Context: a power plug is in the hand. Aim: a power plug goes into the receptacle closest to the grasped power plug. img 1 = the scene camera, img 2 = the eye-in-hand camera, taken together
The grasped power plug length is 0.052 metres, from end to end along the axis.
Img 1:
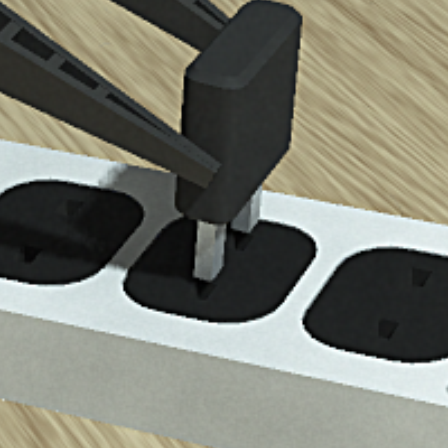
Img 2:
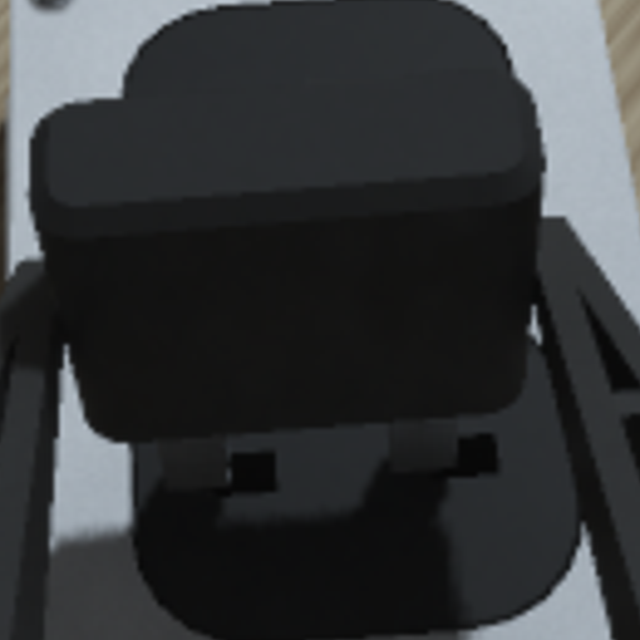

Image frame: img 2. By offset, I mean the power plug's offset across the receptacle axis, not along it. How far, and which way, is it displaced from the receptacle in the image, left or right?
4.2 mm left
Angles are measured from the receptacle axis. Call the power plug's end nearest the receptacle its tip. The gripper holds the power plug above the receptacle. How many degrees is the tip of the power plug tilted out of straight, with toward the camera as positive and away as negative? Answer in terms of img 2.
+5°
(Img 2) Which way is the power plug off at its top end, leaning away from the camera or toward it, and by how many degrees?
Away from the camera, 5°
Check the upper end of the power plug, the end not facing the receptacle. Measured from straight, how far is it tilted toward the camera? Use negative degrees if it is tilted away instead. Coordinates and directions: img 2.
-5°
